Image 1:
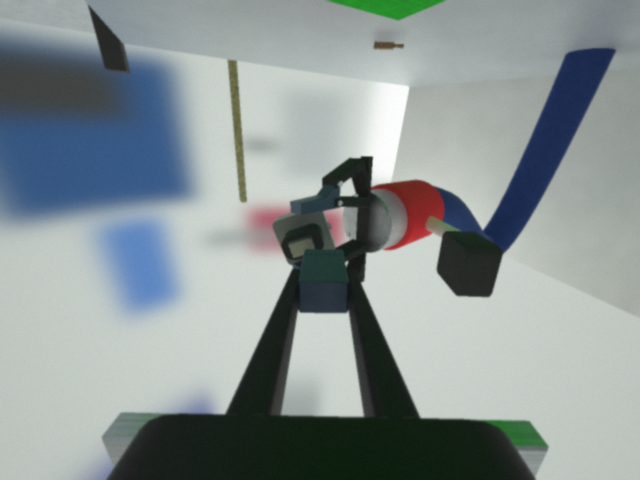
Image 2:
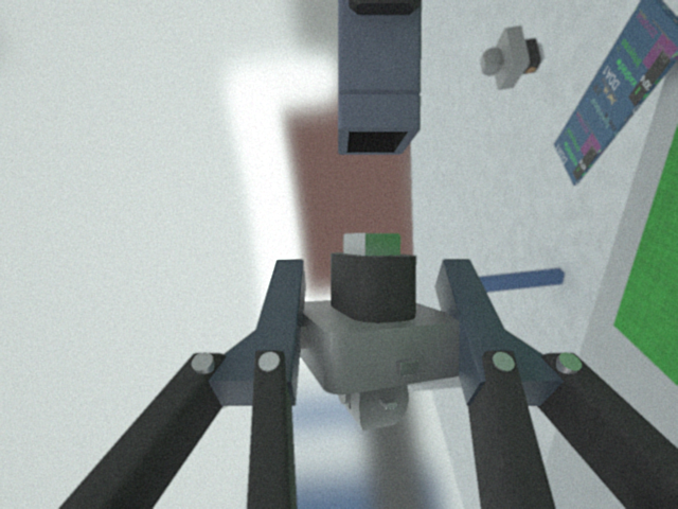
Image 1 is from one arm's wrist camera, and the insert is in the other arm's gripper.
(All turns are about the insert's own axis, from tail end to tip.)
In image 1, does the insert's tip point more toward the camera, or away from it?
toward

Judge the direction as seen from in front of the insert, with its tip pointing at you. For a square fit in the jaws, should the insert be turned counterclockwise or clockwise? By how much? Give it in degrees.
19 degrees clockwise
